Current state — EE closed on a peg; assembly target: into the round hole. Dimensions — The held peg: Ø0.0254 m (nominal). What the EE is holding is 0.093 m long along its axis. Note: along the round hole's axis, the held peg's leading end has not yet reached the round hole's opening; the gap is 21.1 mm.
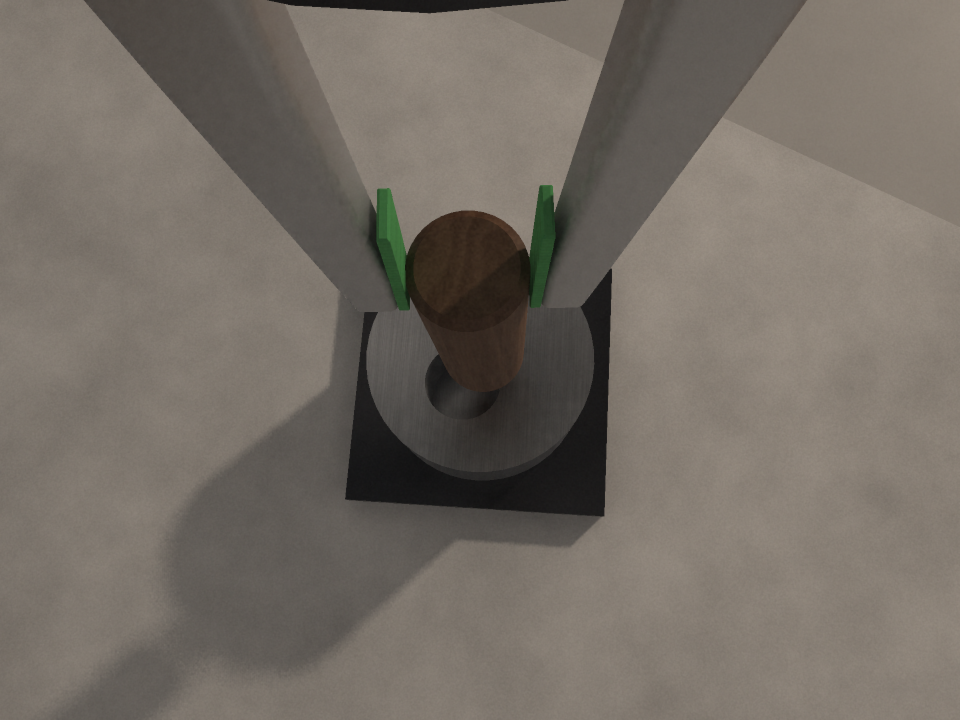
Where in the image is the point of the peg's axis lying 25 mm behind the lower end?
(480, 336)

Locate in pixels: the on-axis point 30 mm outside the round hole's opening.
(458, 363)

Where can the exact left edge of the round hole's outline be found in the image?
(424, 382)

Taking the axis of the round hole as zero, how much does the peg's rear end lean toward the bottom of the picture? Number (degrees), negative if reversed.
3

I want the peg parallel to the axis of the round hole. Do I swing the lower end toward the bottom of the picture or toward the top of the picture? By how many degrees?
3° down

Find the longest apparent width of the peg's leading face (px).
68

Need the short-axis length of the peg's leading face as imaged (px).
66

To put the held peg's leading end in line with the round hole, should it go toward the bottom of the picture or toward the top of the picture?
down

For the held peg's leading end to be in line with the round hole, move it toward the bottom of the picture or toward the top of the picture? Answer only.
down

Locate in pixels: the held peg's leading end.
(483, 352)

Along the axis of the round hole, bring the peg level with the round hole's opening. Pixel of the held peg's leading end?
(484, 366)

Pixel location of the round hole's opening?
(462, 382)

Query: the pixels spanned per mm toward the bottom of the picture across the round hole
2.9
